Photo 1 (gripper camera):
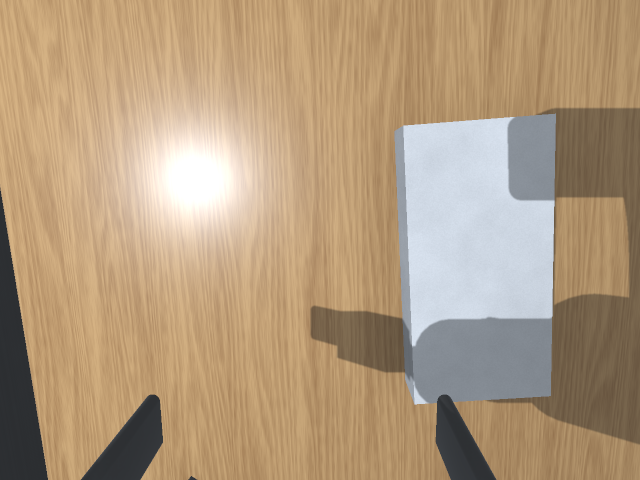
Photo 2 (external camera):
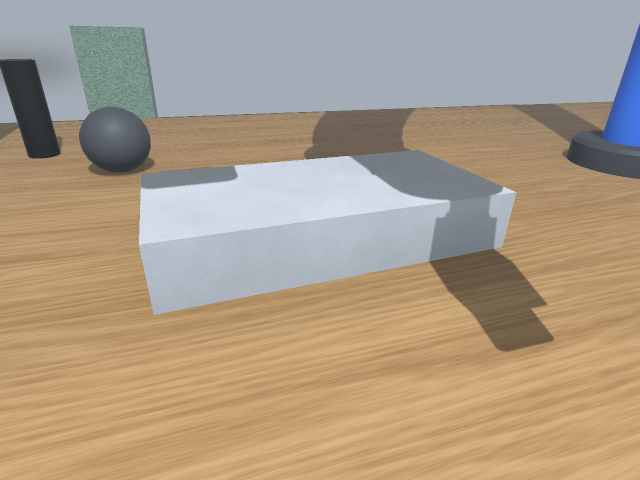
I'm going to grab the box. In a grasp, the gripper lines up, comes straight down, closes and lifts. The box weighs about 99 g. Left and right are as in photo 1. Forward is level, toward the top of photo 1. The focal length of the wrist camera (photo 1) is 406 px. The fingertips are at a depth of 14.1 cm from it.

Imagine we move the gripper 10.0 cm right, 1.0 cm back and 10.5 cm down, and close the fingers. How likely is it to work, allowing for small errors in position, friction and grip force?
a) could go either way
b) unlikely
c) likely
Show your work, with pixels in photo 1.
Open fingertips: [396, 331] and [554, 331]
Their height above the table: 2.3 cm
Way in: clear.
The fingers overlap it by 0.6 cm from their tips.
Width at the pads: 8.2 cm
Once gripped, the pads press on it head-on.
Weight: about 99 g
Center of mass: [471, 262], 4.1 cm horizontally from the middle of where it's gripped
The pads can hold that.
Answer: c

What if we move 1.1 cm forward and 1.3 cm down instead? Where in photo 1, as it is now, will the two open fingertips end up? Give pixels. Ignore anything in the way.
[174, 370] and [427, 370]

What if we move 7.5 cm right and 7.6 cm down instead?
[360, 335] and [540, 334]

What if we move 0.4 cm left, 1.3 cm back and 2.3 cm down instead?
[178, 414] and [409, 415]
